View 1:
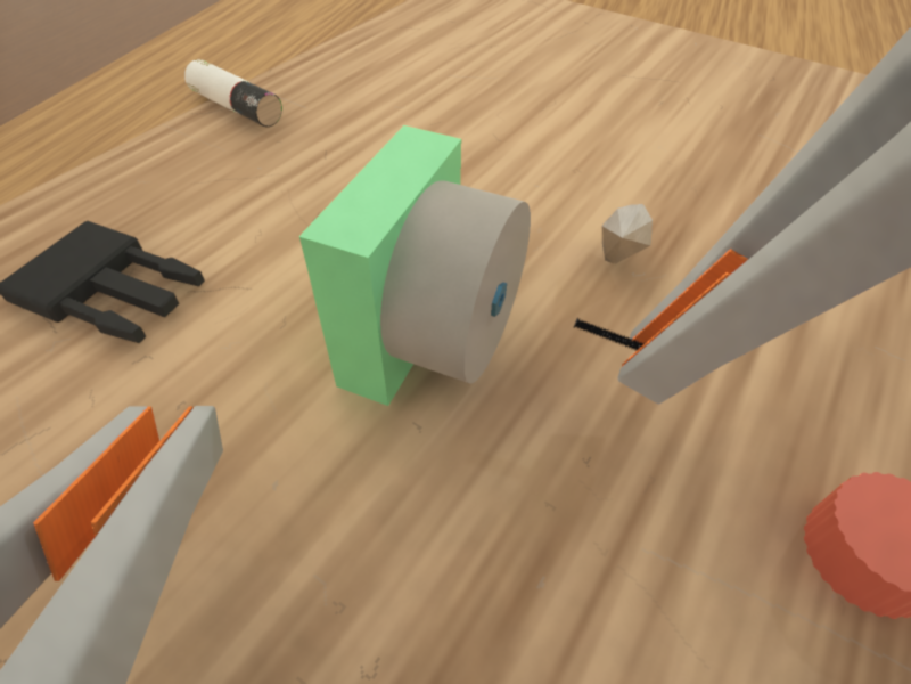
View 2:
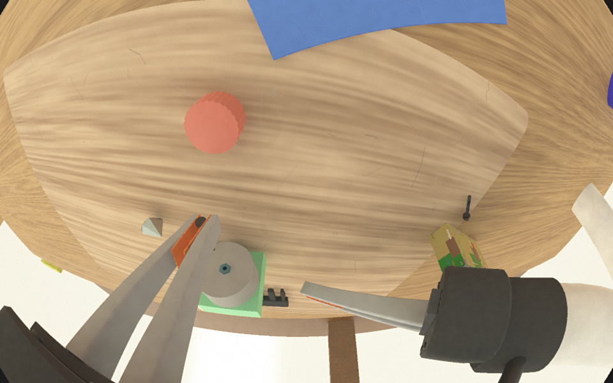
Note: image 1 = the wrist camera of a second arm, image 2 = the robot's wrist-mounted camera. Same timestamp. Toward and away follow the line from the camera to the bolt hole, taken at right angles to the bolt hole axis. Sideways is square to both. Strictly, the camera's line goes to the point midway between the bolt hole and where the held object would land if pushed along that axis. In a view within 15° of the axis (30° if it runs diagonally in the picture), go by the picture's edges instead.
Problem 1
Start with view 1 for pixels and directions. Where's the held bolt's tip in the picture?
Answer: (575, 322)
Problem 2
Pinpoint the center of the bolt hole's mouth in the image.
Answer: (501, 300)
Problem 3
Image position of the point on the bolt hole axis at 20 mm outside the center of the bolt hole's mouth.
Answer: (579, 323)
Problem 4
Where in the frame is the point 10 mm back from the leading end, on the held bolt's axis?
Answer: (613, 337)
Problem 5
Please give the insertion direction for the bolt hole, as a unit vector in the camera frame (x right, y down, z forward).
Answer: [-0.92, -0.31, 0.24]
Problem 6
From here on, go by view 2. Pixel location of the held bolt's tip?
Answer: (213, 249)
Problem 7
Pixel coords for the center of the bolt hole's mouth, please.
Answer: (224, 268)
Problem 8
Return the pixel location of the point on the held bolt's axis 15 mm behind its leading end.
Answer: (206, 234)
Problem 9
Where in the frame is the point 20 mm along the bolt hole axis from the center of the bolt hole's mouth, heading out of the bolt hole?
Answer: (215, 253)
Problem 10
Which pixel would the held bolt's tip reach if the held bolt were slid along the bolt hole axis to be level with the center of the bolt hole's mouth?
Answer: (221, 263)
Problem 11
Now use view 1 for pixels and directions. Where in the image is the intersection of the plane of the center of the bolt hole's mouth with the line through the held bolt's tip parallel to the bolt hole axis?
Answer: (504, 301)
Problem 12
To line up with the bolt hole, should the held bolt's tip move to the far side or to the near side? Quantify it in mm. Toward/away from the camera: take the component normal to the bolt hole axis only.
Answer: near side, 5.2 mm
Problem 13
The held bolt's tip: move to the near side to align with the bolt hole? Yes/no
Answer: yes
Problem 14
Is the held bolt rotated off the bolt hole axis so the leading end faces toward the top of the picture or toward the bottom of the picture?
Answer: up
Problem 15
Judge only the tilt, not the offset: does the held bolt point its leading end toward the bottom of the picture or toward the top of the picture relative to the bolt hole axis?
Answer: up
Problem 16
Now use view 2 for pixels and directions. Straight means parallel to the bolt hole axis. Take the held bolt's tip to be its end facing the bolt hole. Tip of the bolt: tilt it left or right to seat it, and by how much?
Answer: Right by 3°
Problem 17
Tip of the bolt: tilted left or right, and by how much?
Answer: Left by 3°
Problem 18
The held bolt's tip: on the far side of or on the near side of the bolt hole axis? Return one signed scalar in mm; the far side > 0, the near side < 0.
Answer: +5.2
